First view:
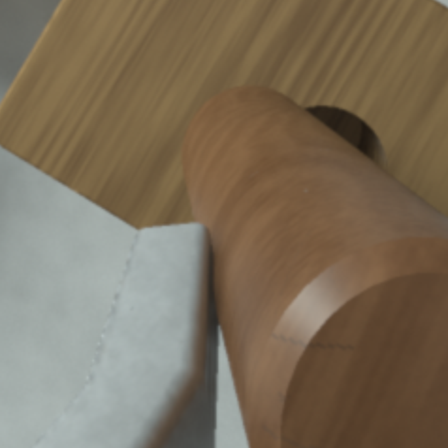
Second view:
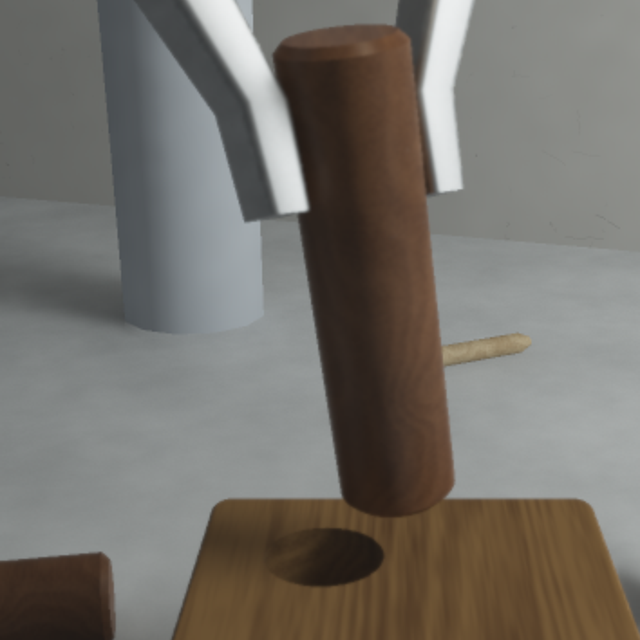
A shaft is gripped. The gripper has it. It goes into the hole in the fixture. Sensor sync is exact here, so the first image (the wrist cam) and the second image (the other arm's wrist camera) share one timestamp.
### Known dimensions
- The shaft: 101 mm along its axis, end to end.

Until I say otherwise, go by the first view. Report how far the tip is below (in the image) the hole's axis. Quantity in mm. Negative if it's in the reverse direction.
-7.5
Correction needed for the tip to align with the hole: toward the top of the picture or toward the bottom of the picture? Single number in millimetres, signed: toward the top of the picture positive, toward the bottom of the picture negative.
-7.5
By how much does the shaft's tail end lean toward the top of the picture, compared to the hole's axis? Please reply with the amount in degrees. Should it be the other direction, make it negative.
1
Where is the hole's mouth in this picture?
(322, 171)
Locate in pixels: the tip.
(248, 152)
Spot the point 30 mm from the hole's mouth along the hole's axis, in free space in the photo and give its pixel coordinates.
(334, 213)
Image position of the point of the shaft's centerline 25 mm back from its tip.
(268, 182)
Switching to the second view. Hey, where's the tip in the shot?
(398, 490)
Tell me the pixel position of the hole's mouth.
(324, 555)
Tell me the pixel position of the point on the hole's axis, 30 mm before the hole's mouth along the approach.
(322, 437)
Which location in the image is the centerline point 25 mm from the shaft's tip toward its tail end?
(386, 394)
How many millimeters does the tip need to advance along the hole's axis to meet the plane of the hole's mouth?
16.1 mm
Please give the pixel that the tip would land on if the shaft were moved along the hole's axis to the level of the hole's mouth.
(398, 552)
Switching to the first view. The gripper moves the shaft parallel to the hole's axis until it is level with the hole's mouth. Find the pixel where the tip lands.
(249, 135)
